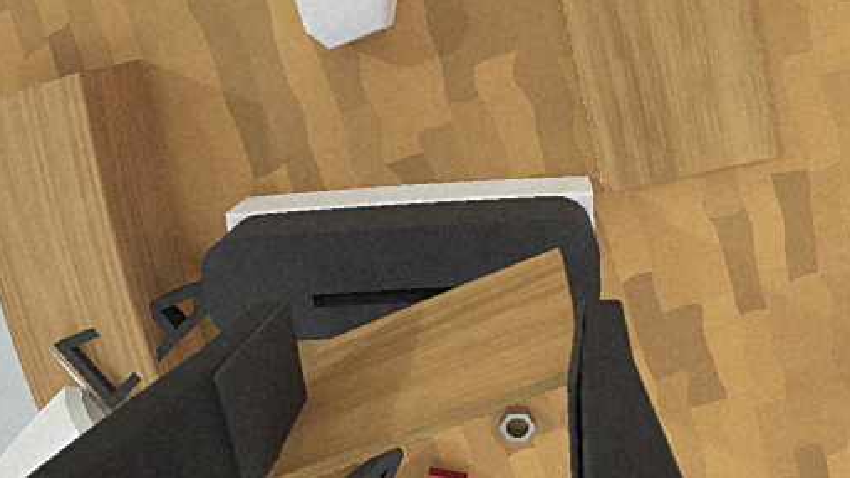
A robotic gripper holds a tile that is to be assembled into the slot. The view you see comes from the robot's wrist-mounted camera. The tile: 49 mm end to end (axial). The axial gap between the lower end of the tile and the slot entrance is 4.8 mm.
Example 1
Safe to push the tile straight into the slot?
No. Swing the tile's tail end 3.5° left and 3.6° closer to the camera, pivoting on its leading end. Turn it 19.5° clockwise, as seen from its tail end. Then guide it straight in.

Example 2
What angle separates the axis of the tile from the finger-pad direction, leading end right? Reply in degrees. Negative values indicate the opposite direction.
-9.2

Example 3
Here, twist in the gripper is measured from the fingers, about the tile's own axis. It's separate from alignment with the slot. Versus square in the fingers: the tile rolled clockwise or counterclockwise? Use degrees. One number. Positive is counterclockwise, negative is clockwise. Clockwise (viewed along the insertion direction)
19.0

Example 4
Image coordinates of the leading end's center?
x=436, y=301

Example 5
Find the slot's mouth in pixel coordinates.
x=438, y=294

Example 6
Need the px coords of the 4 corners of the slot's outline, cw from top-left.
x=311, y=294, x=569, y=280, x=569, y=294, x=314, y=307

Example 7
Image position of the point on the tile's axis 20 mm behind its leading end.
x=430, y=346

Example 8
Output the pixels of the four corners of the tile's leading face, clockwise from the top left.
x=319, y=343, x=558, y=247, x=562, y=258, x=325, y=353

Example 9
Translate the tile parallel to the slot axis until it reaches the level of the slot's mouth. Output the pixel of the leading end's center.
x=438, y=294

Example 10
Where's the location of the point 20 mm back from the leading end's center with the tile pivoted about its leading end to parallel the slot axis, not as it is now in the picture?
x=426, y=339
